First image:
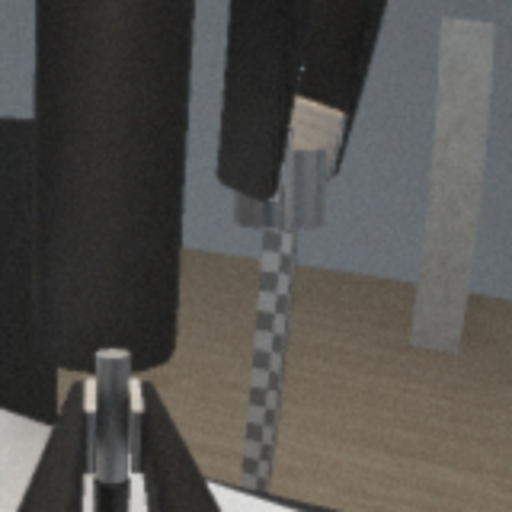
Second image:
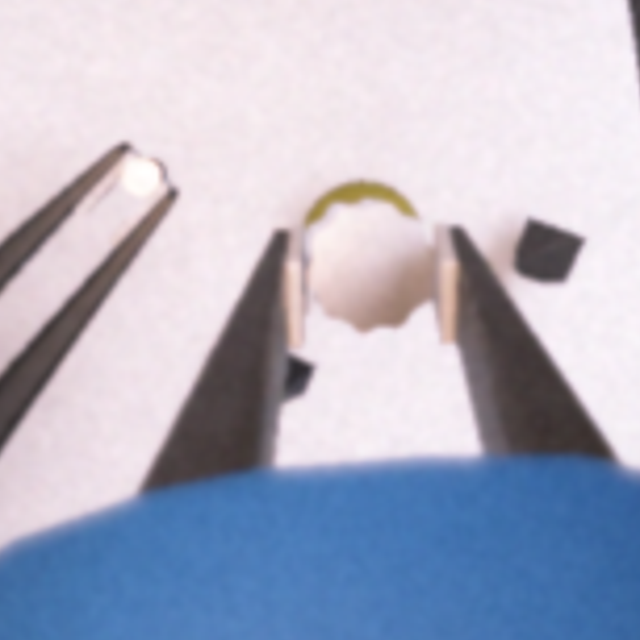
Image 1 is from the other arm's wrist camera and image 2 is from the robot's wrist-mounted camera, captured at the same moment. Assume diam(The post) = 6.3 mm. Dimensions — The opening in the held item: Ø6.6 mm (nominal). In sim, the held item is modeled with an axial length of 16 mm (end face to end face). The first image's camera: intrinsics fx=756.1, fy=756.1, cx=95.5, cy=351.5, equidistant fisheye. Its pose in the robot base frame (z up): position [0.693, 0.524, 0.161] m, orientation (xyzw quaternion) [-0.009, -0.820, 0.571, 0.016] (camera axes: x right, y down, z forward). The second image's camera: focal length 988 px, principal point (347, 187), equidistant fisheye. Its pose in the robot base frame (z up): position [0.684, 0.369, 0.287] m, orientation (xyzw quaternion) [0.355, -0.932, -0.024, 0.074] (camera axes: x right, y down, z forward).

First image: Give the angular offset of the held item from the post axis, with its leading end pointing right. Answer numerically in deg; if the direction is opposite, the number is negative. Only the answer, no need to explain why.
+2

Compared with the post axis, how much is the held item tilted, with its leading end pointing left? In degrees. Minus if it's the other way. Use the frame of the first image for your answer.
-2

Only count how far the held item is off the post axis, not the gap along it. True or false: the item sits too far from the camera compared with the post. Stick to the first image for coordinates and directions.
True

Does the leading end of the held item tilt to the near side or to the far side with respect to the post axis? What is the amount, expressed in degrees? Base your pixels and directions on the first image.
far side, 3°

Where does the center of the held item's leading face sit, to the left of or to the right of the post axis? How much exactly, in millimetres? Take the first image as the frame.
right, 32.1 mm

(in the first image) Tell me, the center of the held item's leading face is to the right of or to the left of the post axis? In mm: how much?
right, 32.1 mm

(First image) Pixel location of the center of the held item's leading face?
(279, 223)

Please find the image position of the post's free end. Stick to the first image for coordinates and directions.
(112, 353)

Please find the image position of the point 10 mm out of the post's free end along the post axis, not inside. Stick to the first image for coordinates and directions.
(112, 301)

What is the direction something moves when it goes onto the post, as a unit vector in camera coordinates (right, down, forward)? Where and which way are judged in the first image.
[0.00, 0.97, 0.26]

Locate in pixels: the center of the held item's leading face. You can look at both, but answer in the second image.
(359, 258)

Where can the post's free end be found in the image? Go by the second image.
(141, 176)

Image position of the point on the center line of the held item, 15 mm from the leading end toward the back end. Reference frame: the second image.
(373, 268)

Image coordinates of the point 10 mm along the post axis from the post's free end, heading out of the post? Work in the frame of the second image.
(139, 177)

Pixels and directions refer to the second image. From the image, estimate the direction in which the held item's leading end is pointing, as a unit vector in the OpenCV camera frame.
[-0.11, -0.02, 0.99]

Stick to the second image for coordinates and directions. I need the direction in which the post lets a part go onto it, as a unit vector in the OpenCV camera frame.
[-0.17, -0.02, 0.99]

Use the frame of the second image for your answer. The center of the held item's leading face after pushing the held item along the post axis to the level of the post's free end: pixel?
(336, 247)

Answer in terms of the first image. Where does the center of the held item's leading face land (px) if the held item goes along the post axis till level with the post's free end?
(274, 334)
